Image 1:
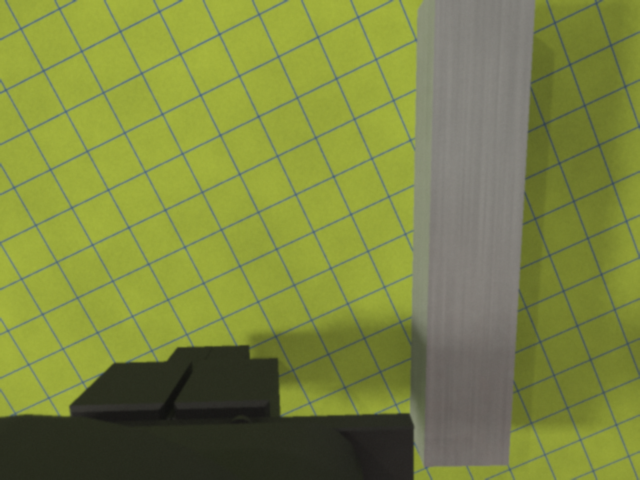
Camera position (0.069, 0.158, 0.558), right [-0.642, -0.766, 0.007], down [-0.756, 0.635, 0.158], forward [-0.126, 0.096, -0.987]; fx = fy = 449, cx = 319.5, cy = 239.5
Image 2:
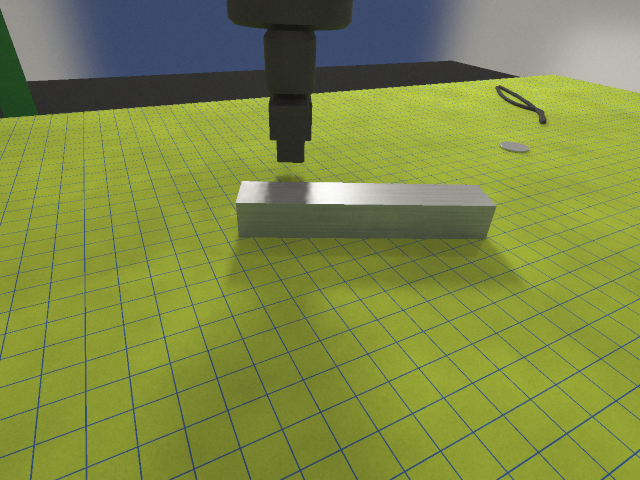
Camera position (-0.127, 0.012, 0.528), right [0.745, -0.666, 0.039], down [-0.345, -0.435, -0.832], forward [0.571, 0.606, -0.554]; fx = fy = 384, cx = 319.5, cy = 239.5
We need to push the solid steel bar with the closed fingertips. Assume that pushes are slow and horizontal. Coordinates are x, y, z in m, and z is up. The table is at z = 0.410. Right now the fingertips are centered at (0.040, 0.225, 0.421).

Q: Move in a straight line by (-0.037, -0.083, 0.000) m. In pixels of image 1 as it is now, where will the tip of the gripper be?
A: (487, 298)

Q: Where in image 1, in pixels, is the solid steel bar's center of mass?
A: (463, 238)

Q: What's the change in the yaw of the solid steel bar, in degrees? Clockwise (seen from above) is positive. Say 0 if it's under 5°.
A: -28
